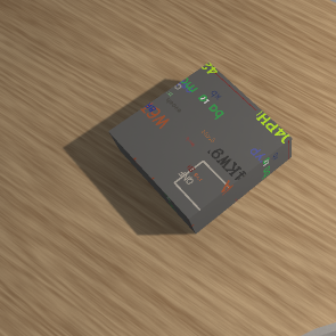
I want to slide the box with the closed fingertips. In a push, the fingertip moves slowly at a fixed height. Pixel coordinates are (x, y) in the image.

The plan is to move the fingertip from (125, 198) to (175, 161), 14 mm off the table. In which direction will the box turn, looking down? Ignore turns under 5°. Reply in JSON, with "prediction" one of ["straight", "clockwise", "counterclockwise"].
{"prediction": "straight"}
